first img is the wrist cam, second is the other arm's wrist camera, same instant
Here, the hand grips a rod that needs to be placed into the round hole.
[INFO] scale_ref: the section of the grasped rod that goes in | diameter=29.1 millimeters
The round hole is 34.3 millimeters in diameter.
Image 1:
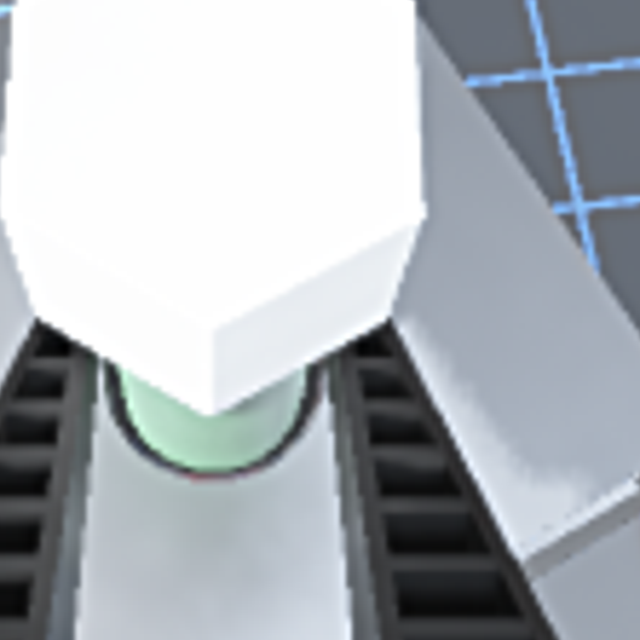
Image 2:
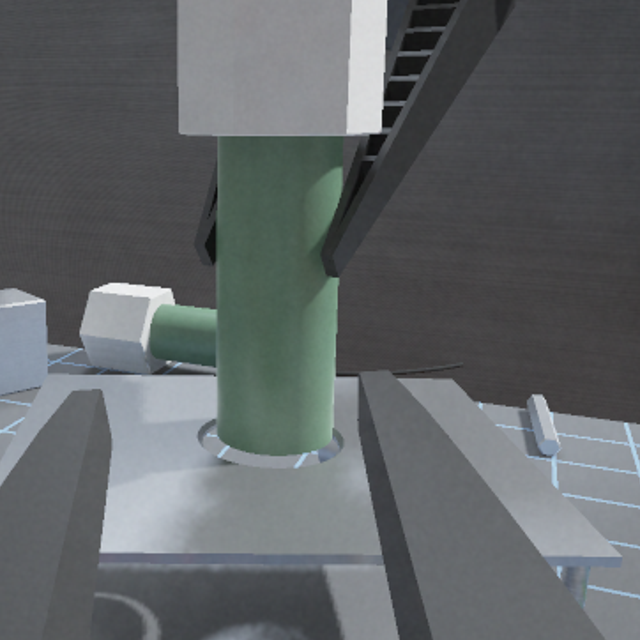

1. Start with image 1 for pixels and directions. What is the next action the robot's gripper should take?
Shift the rod 2.0 mm up in the image. Then push it straight in.
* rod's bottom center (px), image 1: (213, 380)
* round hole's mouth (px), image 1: (214, 369)
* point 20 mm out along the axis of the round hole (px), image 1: (211, 334)
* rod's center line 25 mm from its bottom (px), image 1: (213, 337)
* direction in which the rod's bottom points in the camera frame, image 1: [0.00, 0.42, 0.91]
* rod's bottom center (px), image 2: (274, 432)
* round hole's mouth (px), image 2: (270, 437)
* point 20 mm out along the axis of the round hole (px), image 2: (273, 360)
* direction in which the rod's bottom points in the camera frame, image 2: [0.00, 0.97, 0.24]
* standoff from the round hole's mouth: 0.5 mm
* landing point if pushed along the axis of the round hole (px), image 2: (274, 434)
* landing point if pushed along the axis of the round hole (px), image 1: (213, 381)
